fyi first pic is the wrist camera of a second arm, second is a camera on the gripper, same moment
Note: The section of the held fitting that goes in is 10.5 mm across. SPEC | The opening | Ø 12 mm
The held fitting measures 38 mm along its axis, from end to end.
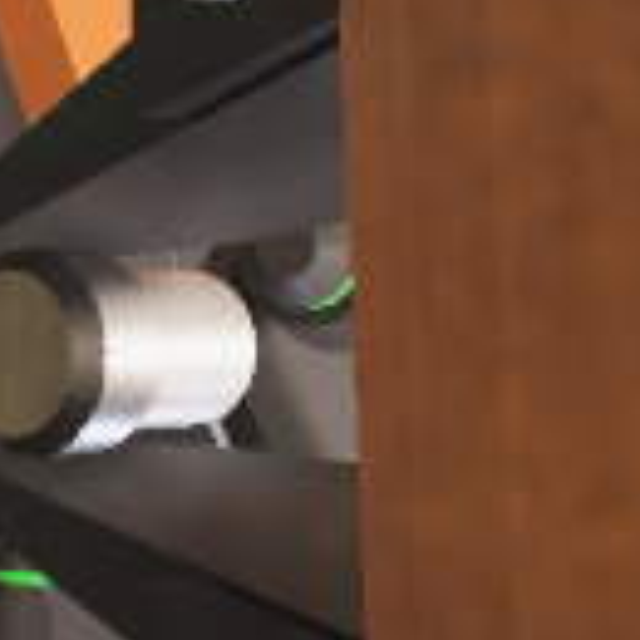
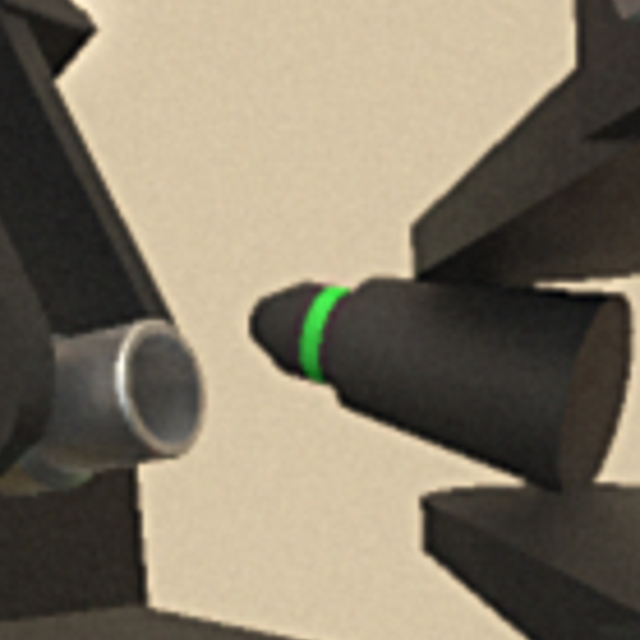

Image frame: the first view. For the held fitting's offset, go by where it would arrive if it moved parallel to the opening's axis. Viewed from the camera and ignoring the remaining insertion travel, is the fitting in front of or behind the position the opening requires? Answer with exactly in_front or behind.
in_front
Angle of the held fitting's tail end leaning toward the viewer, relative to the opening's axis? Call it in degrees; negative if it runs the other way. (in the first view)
-21
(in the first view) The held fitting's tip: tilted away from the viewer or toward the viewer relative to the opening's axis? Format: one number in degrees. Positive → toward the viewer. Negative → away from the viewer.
21
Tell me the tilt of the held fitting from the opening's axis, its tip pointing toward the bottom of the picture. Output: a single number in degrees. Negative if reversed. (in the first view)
-3
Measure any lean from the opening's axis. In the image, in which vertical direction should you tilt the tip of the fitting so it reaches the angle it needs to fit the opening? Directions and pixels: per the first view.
Down
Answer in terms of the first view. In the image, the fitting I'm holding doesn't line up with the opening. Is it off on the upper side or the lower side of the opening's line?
upper
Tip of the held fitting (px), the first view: (285, 249)
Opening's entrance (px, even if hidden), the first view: (189, 347)
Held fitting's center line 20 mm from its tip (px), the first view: (319, 264)
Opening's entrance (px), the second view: (167, 388)
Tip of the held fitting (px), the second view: (263, 320)
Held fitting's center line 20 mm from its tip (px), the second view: (424, 357)
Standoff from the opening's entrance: 7 mm
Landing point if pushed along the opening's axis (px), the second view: (208, 332)
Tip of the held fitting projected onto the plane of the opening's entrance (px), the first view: (240, 247)
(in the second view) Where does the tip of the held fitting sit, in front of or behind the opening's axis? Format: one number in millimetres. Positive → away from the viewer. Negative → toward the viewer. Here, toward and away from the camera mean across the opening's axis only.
10
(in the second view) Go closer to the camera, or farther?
Closer.
